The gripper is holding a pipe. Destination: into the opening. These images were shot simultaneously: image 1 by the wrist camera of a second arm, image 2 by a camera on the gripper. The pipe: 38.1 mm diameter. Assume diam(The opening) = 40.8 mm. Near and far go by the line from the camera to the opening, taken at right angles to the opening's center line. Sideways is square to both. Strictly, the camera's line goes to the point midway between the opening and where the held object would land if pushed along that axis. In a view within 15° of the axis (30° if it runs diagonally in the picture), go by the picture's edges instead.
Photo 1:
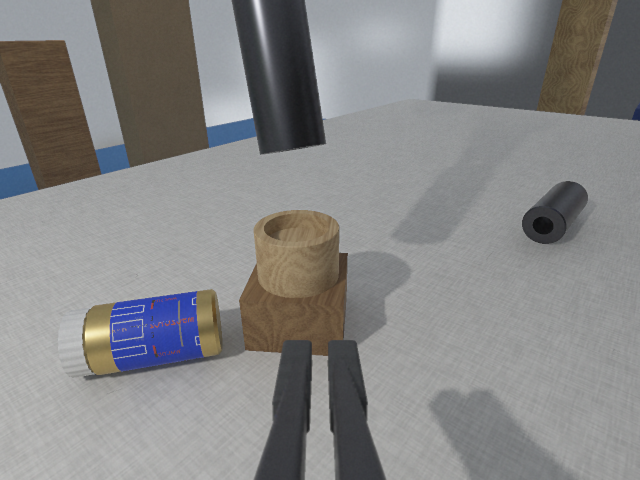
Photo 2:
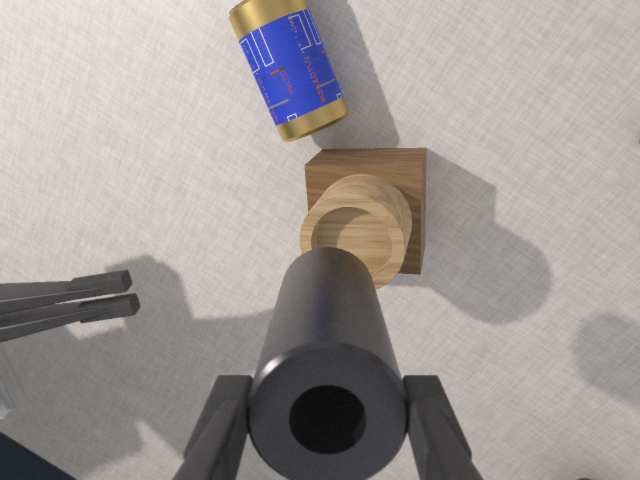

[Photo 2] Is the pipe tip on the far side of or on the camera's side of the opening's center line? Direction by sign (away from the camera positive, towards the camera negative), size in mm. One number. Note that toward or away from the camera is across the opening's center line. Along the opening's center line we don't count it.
-0.2
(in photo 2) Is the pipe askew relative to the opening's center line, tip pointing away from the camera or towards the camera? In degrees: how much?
away, 15°
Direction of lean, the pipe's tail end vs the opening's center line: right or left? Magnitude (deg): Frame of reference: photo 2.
right, 8°
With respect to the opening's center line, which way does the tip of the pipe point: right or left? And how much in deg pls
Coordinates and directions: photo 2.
left, 8°
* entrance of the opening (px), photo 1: (296, 226)
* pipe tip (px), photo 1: (293, 149)
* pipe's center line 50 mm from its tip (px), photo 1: (277, 55)
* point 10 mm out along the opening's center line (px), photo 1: (296, 211)
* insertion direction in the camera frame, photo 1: [0.01, 0.89, 0.46]
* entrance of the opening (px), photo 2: (350, 246)
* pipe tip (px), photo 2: (327, 292)
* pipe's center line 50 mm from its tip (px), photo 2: (327, 343)
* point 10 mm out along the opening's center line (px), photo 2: (346, 254)
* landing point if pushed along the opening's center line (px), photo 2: (351, 245)
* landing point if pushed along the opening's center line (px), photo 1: (296, 226)
